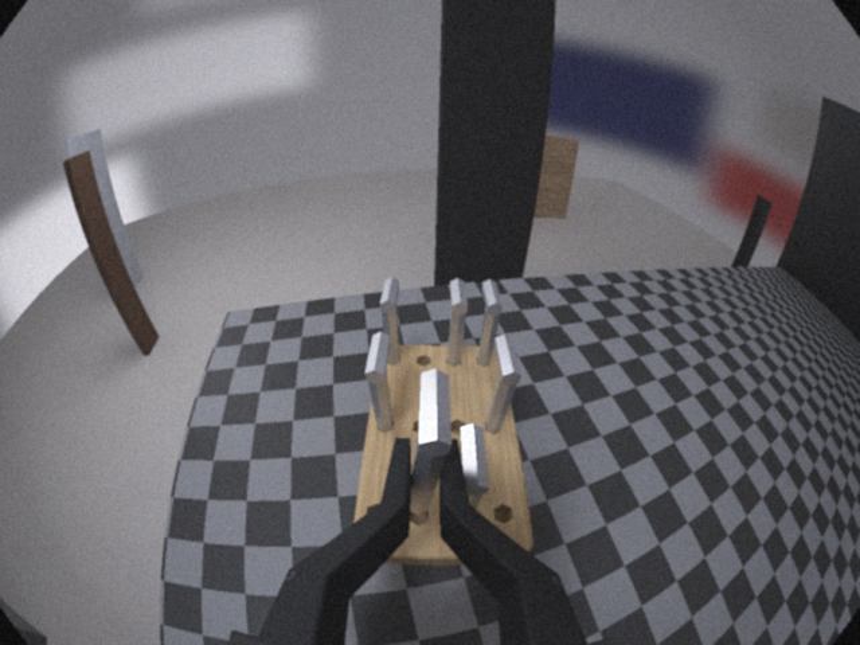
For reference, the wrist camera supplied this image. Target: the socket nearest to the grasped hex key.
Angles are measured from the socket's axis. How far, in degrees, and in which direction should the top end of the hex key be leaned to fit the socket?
5° to the left
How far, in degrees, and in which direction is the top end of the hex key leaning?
5° to the right
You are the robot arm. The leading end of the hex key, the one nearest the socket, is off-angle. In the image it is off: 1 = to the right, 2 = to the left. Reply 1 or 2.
2
